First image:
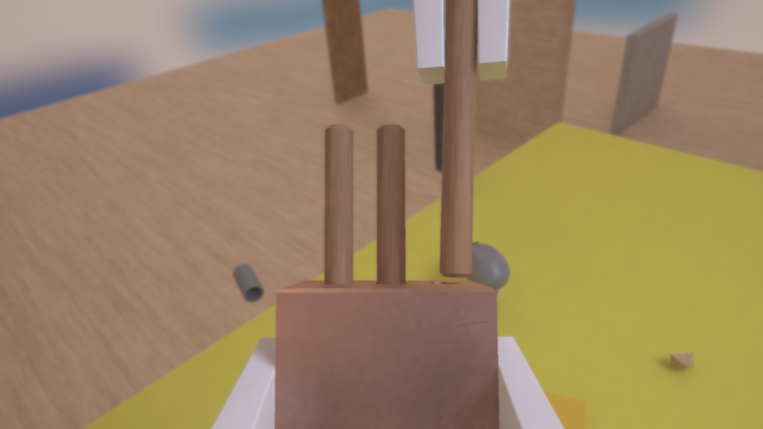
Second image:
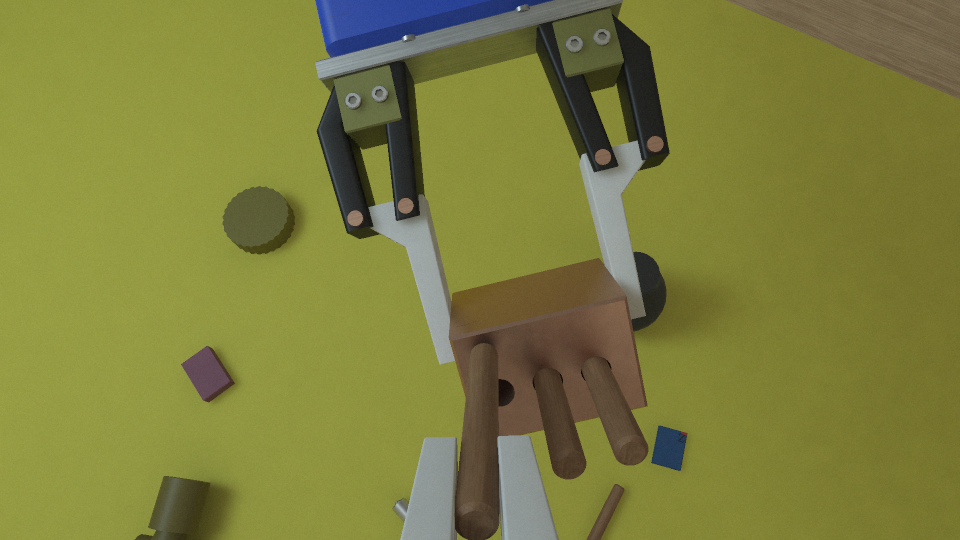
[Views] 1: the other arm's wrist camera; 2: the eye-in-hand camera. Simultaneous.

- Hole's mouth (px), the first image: (444, 283)
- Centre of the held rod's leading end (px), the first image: (455, 276)
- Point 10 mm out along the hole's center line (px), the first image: (443, 243)
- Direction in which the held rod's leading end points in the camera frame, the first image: [-0.03, 1.00, -0.04]
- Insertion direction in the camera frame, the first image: [0.00, 1.00, -0.07]
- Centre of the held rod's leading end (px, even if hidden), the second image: (484, 354)
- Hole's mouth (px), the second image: (499, 393)
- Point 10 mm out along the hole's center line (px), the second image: (501, 411)
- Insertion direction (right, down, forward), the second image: [-0.02, -0.28, 0.96]
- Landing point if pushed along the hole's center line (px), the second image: (484, 351)
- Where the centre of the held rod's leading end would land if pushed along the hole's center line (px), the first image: (455, 286)

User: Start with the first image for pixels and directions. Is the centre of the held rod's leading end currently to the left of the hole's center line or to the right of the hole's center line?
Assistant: Right

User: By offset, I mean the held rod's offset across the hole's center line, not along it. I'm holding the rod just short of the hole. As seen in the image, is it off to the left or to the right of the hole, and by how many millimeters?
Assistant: To the right, 2.7 mm

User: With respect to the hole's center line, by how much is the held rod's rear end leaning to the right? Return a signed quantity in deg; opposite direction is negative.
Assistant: +2

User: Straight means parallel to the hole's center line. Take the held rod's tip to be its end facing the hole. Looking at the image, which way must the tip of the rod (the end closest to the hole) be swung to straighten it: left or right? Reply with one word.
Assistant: right

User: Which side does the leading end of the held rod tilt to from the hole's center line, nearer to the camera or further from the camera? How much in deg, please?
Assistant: 1 degree further

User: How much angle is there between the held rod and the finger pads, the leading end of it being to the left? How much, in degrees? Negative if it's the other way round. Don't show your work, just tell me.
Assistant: +2

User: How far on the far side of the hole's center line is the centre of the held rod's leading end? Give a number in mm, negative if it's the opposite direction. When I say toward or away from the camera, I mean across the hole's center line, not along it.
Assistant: -12.5

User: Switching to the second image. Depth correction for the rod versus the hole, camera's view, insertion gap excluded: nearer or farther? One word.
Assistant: farther

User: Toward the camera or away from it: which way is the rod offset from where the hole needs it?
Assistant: Toward
